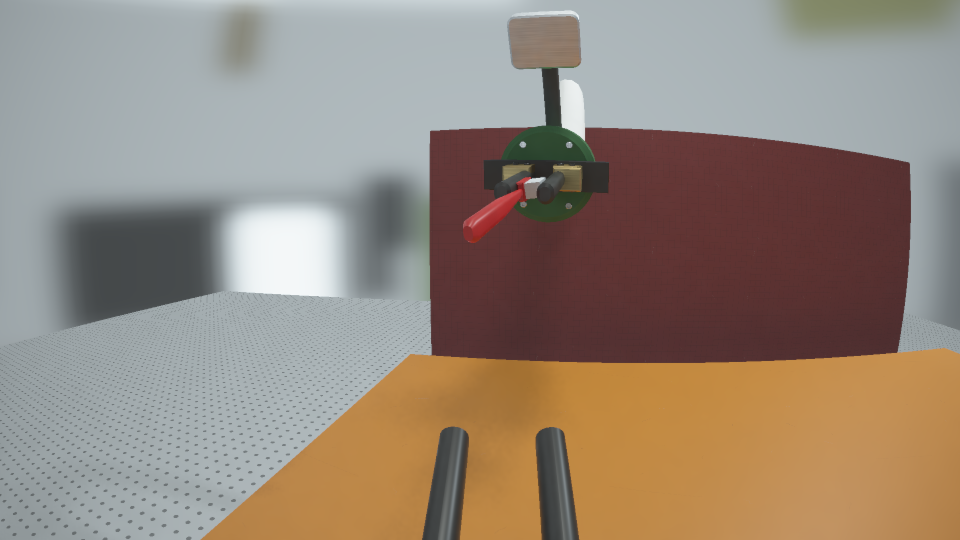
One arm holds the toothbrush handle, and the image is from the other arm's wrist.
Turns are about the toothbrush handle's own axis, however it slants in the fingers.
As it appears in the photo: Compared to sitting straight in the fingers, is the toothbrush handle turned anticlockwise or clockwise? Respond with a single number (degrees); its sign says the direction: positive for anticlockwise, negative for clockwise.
8
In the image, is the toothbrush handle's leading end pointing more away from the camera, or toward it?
Toward
